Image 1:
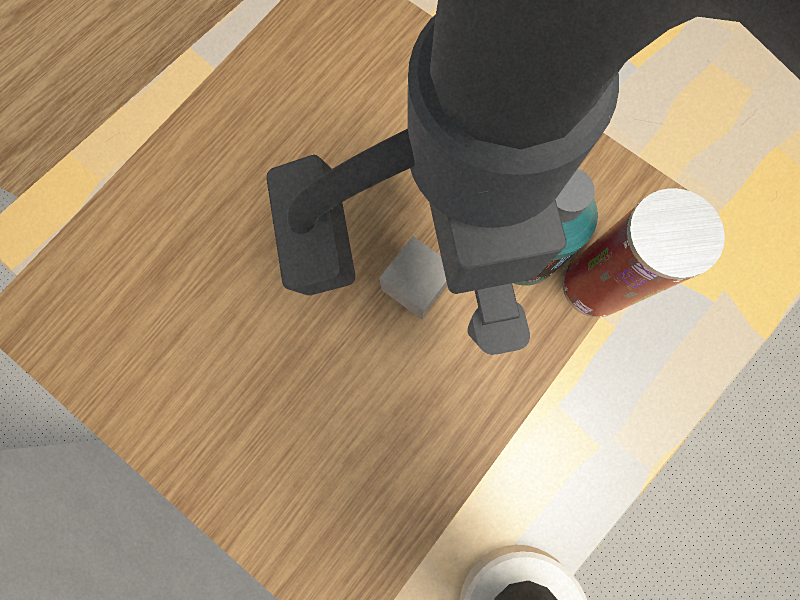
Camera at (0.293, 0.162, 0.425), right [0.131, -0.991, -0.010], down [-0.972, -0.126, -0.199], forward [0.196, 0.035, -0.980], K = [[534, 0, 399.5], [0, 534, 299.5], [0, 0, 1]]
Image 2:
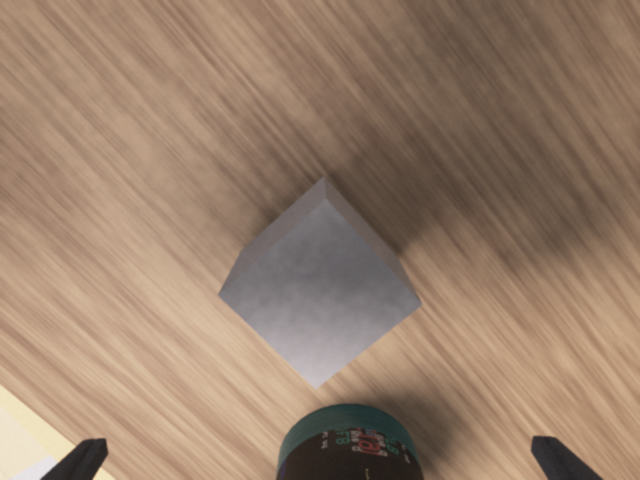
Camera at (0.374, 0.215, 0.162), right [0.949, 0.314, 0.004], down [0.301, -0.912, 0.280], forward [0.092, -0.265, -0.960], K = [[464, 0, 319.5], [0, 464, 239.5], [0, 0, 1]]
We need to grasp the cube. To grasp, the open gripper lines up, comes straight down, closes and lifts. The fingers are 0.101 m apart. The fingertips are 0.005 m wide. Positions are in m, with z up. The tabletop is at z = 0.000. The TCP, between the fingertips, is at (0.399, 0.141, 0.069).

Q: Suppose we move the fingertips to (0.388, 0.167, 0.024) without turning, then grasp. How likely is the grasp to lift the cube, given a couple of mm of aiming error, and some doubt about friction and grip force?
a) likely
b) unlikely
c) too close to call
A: c

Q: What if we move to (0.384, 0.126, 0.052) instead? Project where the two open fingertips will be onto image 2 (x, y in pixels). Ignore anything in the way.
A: (68, 431) and (429, 428)
